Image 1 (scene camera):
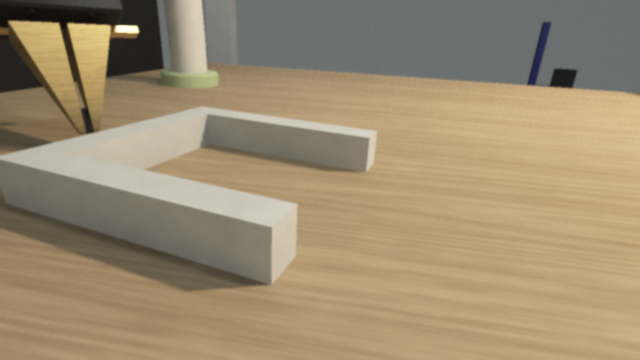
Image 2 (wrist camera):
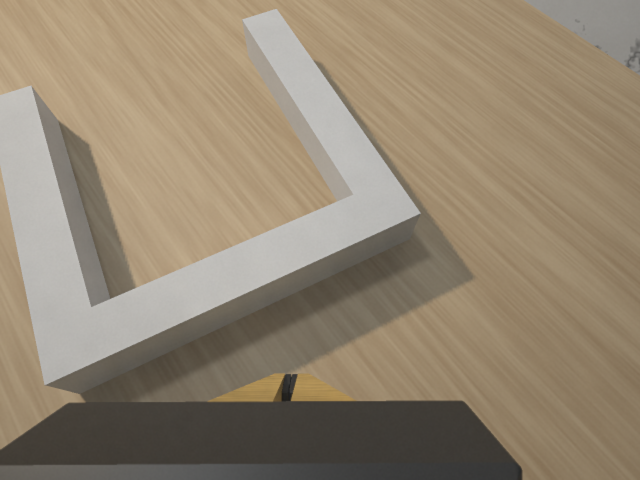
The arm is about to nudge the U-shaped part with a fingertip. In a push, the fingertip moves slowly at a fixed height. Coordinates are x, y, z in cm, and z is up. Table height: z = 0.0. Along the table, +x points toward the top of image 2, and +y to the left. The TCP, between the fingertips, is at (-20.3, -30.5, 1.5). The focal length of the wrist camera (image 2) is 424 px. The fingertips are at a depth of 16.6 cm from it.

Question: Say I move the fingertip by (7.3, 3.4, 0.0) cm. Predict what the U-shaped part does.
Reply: It slides along with almost no turn.
